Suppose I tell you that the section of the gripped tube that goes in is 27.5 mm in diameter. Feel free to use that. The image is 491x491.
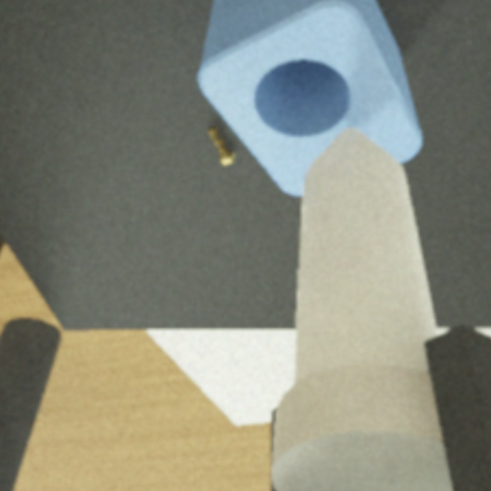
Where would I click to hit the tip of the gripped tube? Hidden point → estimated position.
(350, 136)
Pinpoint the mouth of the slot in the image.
(302, 100)
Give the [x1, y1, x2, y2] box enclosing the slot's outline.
[253, 59, 350, 137]
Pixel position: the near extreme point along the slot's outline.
(297, 59)
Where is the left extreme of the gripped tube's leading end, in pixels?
(339, 137)
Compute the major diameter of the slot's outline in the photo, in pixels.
97 px
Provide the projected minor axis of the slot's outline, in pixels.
78 px
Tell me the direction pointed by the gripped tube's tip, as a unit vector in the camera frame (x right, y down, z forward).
[0.08, -0.60, 0.79]
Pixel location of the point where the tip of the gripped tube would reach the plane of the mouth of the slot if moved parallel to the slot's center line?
(349, 129)
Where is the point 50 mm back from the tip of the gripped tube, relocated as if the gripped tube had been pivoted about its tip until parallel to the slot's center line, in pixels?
(367, 272)
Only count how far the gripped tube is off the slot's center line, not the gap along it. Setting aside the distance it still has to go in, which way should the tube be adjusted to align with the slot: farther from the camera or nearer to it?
Nearer
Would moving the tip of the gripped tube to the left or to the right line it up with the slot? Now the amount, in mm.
Left, 13.8 mm
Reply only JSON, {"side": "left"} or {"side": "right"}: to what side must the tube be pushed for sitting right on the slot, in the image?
{"side": "left"}
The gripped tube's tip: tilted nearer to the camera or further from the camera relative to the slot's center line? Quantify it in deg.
Further, 9°
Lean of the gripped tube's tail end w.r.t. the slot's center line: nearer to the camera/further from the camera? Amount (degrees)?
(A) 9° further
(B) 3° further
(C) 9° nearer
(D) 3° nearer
C
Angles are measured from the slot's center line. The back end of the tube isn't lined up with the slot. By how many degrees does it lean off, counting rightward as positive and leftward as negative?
-2°
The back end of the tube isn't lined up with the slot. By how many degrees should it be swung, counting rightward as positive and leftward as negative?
+2°
